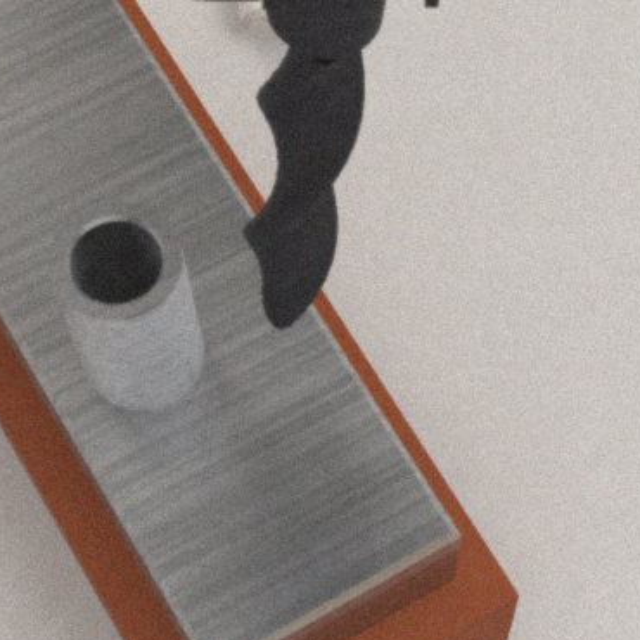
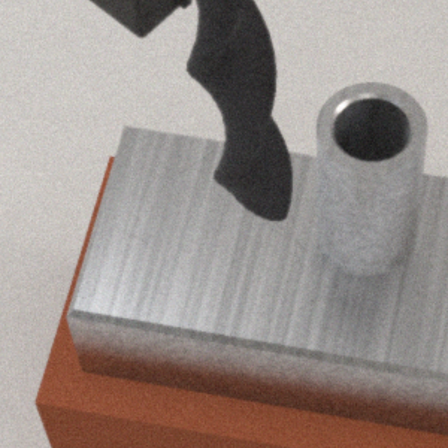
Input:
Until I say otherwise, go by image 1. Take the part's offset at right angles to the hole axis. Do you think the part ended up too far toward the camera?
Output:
Yes
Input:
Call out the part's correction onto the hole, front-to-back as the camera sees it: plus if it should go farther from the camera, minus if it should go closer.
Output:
+7.9 mm
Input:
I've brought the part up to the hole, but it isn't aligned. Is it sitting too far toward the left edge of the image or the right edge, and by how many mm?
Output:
The right edge, 17.9 mm
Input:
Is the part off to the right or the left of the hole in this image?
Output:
The right
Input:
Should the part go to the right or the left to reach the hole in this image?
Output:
The left
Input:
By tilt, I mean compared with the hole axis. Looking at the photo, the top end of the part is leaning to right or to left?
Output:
right
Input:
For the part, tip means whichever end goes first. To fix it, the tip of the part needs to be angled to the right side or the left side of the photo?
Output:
It needs to be angled to the right side.
